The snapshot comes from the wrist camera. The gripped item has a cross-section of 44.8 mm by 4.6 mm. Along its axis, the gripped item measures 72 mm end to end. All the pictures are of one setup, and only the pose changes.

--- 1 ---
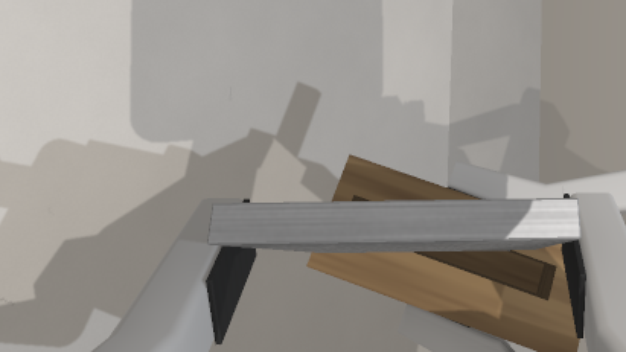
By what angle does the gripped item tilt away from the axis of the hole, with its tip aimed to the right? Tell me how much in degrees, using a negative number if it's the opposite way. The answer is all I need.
0

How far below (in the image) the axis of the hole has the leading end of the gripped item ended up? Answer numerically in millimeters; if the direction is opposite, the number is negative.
-1.3

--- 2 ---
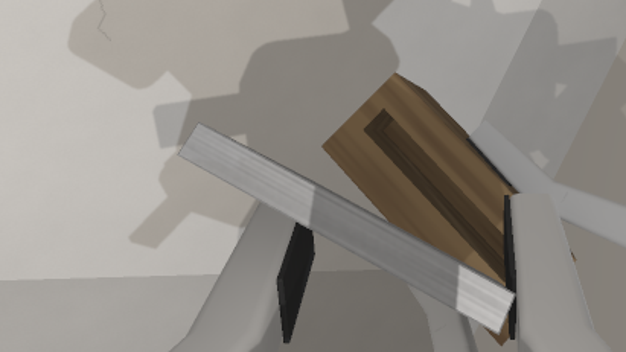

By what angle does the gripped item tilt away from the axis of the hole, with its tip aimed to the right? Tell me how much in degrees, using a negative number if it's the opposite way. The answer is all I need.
-2

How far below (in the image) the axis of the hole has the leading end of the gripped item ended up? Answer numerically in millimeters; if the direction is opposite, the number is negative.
8.9

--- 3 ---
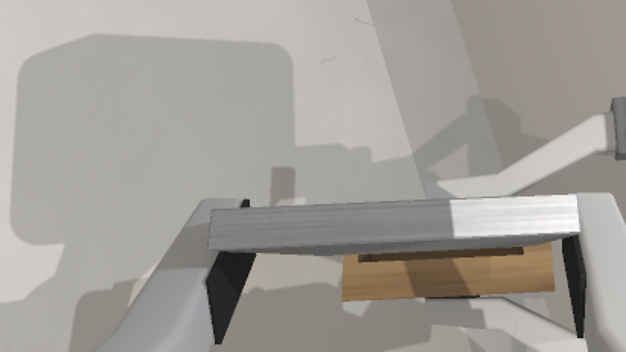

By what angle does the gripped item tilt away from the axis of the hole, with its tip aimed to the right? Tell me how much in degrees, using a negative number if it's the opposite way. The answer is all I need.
0

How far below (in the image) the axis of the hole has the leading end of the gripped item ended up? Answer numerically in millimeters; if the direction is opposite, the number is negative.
0.1

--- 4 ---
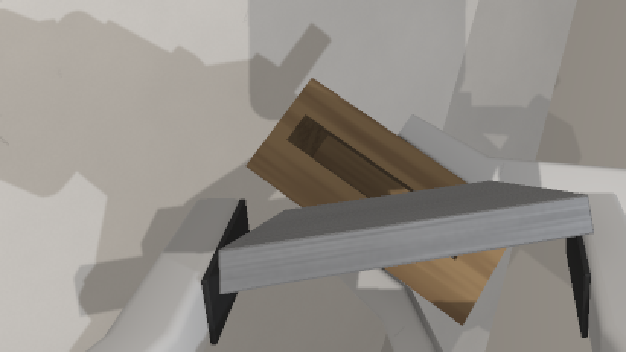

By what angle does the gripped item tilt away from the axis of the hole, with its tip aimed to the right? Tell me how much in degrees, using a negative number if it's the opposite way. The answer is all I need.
-9

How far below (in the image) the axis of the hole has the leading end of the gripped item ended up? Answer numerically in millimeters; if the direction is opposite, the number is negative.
5.0

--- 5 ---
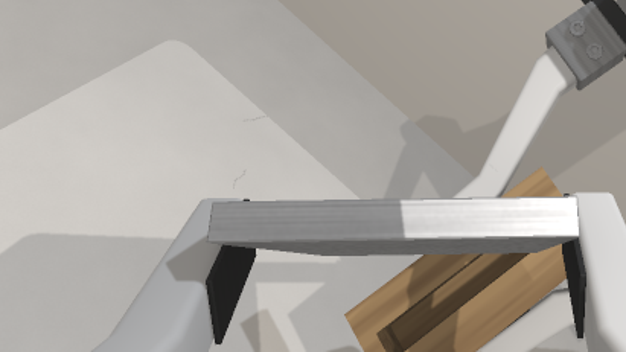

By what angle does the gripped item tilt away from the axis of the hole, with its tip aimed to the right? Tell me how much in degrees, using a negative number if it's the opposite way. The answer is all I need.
0

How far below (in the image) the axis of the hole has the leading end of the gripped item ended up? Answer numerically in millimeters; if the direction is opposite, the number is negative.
-8.0

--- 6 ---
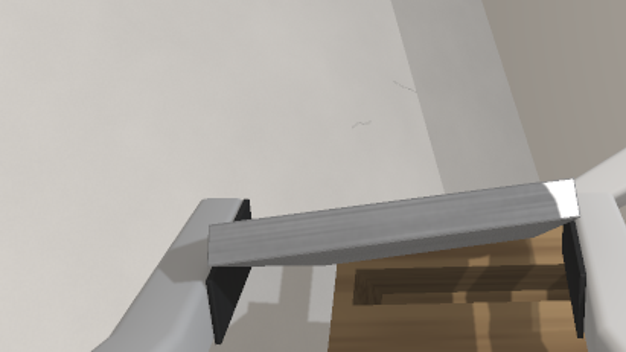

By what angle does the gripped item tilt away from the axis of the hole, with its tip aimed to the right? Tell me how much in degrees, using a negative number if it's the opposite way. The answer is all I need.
-5

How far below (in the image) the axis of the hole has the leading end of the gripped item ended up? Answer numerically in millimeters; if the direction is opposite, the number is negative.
-8.3

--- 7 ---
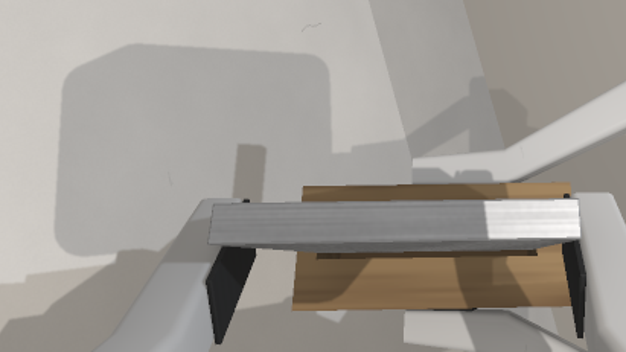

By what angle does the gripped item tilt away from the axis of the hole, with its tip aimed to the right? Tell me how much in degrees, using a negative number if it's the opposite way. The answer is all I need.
0

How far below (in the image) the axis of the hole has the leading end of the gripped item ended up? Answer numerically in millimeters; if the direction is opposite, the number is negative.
0.0

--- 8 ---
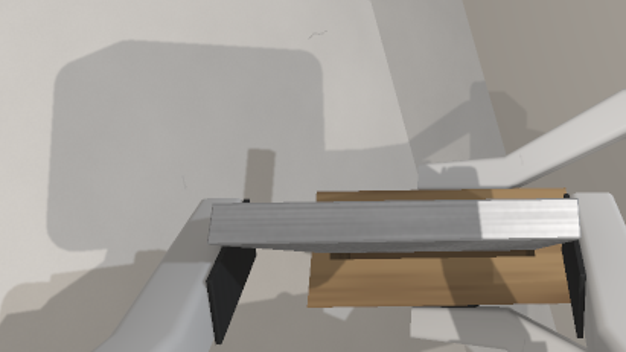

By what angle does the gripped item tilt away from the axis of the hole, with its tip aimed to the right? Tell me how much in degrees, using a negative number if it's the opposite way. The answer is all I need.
0

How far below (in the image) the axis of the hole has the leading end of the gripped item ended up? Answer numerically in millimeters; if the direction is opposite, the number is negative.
0.0
